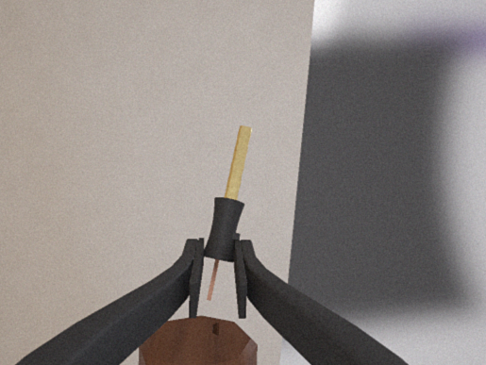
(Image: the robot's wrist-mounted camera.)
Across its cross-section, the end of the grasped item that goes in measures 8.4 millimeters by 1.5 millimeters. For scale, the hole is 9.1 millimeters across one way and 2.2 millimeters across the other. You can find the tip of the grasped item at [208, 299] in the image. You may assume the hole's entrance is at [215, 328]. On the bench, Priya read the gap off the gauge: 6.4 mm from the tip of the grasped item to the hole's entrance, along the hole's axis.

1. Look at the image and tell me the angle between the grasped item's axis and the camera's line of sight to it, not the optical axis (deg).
84.5
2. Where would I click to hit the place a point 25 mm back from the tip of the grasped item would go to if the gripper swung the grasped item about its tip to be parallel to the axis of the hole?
[210, 228]
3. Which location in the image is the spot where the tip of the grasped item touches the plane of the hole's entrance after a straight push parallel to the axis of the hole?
[208, 317]
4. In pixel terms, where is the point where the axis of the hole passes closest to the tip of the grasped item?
[216, 309]
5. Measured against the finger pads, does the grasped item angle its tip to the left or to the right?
Left
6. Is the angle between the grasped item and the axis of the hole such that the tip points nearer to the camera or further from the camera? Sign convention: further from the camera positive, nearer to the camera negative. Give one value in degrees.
-15.6
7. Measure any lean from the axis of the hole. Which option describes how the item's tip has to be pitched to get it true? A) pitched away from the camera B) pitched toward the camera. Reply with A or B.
A
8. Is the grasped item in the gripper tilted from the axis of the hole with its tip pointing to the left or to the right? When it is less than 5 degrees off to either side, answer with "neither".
Left
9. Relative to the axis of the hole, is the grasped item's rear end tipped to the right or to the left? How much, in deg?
11.3 degrees right
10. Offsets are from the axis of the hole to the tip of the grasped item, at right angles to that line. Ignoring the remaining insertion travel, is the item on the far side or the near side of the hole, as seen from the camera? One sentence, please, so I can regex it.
It is on the far side.
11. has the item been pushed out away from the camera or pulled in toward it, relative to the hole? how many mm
pushed out away from the camera, 8 mm
